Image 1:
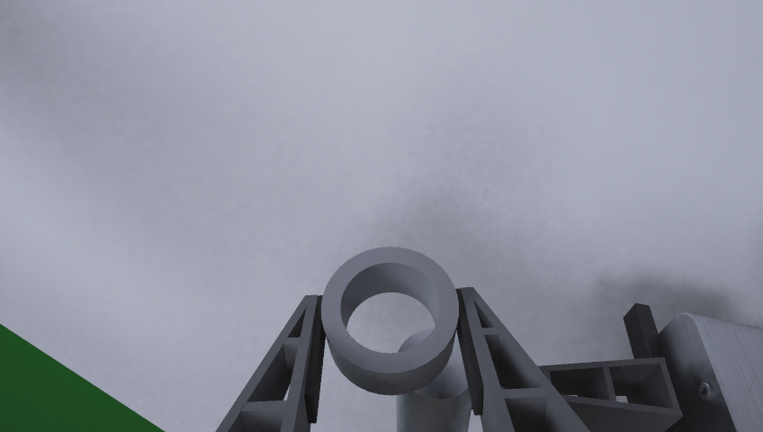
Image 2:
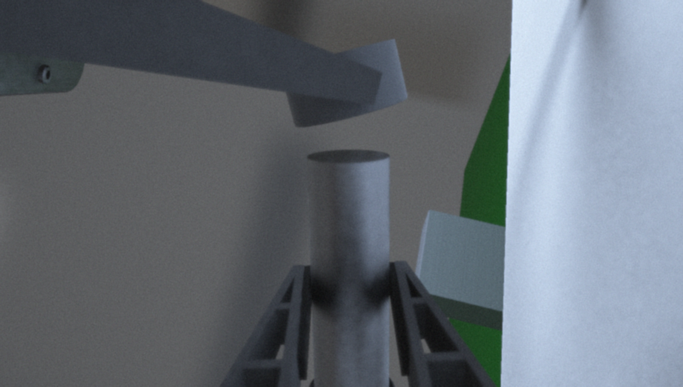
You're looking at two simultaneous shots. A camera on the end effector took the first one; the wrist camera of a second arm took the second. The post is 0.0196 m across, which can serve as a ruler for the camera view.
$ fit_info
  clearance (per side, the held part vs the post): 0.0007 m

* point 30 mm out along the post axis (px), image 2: (346, 22)
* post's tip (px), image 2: (348, 155)
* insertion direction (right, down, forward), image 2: [0.02, 0.97, 0.23]
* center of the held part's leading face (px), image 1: (391, 332)
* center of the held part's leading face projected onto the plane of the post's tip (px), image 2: (351, 148)
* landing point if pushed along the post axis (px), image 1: (391, 356)

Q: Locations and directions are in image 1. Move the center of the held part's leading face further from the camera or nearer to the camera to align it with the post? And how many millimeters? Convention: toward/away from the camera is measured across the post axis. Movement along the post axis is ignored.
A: 1 mm nearer

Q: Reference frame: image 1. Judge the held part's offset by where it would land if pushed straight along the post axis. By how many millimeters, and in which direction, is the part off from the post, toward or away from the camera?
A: 1 mm away from the camera

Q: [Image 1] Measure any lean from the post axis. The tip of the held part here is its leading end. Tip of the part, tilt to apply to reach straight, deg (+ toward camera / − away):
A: 13°

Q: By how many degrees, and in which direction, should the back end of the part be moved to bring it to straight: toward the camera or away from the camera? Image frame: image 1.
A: 13°, away from the camera
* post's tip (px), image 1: (436, 362)
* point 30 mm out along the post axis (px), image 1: (443, 278)
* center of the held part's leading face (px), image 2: (351, 111)
